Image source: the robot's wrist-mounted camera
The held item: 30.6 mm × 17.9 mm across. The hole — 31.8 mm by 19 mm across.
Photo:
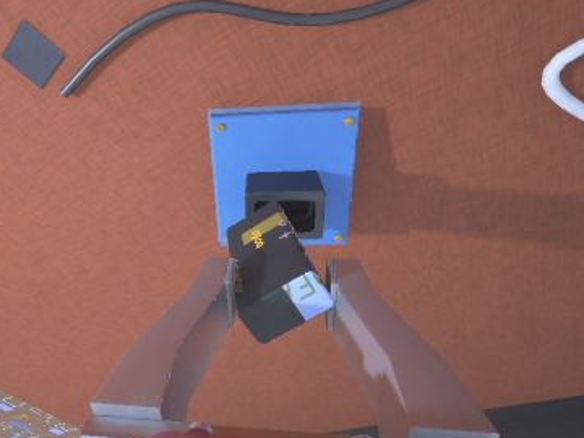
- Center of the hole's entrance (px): (284,217)
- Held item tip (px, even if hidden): (258,227)
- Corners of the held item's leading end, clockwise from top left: (225,230), (274,200), (290,225), (242,253)
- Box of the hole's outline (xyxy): [253, 199, 316, 233]
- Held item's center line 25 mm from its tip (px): (265,249)
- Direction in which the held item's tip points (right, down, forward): [-0.06, -0.40, 0.91]
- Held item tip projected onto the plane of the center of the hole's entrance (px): (258,221)
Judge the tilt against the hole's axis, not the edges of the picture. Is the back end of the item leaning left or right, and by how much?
Right, 8°
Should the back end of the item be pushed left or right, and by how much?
Left, 8°
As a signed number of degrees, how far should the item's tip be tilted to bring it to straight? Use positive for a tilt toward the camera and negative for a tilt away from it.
+4°
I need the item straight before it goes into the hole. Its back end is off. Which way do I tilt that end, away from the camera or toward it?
Away from the camera.
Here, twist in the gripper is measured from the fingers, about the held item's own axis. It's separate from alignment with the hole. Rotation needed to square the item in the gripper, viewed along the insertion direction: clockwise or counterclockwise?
Clockwise
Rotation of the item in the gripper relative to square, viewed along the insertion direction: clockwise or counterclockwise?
Counterclockwise
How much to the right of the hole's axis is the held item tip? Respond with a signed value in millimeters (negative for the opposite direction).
-13.9
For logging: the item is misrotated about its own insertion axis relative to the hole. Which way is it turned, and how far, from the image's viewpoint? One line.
counterclockwise 29 degrees
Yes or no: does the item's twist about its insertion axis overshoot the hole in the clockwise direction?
No
